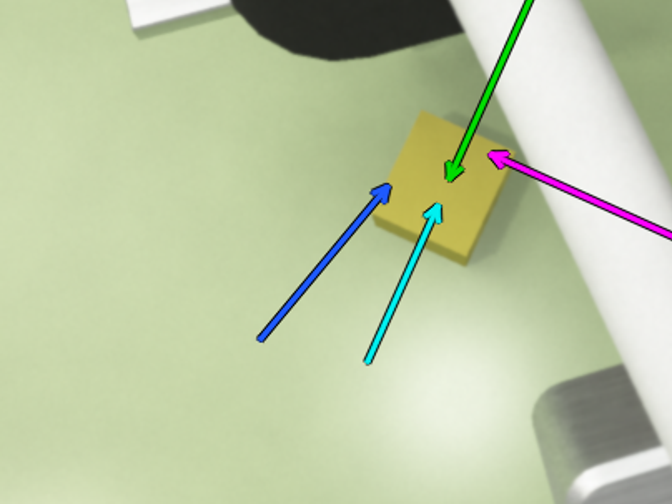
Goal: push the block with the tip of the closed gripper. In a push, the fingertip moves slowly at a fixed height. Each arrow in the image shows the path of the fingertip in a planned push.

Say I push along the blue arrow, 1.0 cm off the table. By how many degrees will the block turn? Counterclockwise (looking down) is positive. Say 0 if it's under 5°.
-20
